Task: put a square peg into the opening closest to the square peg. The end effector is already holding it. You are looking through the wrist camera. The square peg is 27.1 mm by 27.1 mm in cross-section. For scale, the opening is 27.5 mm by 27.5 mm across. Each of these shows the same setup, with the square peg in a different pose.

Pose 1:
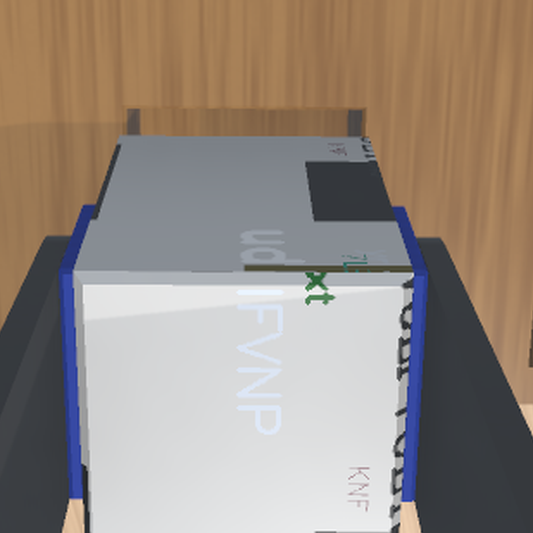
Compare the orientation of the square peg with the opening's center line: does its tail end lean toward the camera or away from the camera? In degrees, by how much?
0.0 deg
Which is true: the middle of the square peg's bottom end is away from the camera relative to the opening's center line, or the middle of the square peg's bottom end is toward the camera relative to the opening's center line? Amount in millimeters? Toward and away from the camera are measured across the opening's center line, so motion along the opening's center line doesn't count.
0.0 mm
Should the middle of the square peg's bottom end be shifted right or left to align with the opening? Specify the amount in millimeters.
0.0 mm
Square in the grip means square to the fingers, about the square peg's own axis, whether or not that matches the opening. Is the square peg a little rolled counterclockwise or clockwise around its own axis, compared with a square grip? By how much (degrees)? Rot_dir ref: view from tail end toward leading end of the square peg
0.0 deg
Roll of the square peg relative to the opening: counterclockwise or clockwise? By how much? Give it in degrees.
0.0 deg
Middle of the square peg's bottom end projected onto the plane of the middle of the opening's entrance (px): (243, 221)

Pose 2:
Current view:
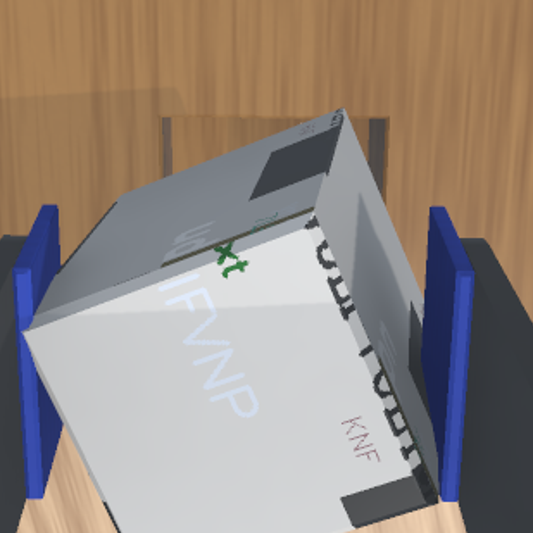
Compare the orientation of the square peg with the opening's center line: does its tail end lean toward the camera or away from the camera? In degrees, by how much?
Toward, 3.1 deg
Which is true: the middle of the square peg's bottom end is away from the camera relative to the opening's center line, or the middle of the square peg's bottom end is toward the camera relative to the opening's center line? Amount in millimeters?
Toward, 2.2 mm
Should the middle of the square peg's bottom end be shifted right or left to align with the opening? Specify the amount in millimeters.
Left, 0.5 mm
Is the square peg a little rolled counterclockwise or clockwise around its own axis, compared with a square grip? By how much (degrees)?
Counterclockwise, 23.8 deg
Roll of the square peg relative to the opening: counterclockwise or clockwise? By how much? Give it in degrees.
Counterclockwise, 24.0 deg
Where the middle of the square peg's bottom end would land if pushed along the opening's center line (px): (275, 207)

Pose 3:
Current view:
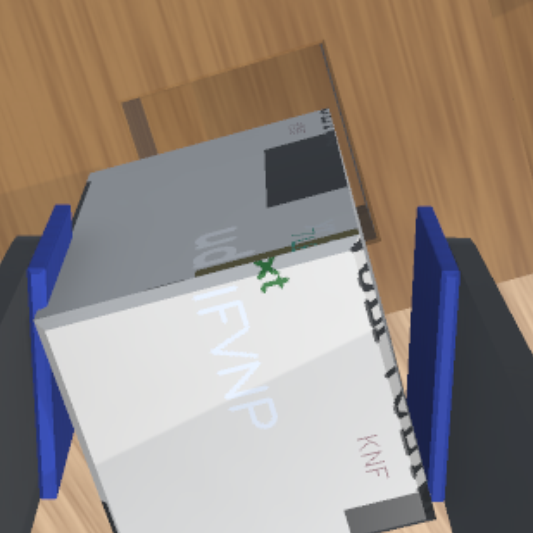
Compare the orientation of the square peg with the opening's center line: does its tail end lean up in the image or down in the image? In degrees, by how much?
Down, 5.3 deg
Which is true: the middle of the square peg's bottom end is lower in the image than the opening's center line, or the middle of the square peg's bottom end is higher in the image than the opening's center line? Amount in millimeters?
Lower, 2.9 mm
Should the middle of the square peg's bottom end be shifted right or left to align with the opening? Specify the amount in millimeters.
Right, 0.8 mm
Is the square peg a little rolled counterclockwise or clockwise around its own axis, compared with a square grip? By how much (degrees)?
Counterclockwise, 16.2 deg
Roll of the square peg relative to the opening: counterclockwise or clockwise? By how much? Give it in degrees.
Clockwise, 0.9 deg
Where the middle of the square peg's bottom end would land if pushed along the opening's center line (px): (244, 193)

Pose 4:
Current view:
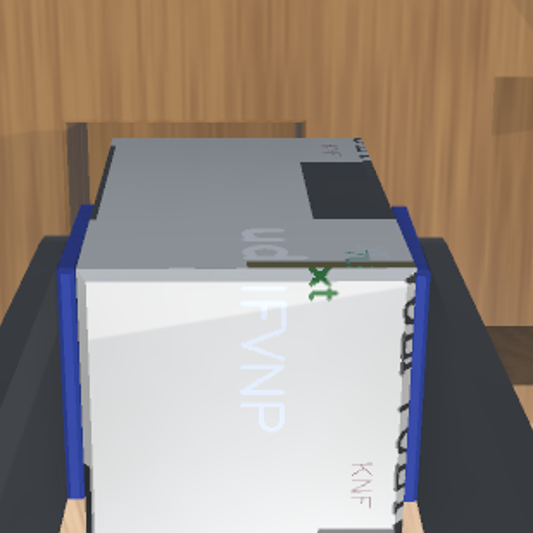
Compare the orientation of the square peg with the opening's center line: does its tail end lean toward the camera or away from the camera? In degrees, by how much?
Away, 2.2 deg
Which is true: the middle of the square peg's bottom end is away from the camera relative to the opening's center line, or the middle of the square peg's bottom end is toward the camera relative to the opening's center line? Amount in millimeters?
Toward, 1.2 mm
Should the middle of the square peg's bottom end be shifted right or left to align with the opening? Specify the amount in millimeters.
Left, 6.1 mm
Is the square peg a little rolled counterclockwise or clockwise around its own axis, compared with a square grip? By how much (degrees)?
0.0 deg
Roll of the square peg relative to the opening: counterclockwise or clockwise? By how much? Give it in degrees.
Clockwise, 0.3 deg
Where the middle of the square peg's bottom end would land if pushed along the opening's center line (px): (237, 231)
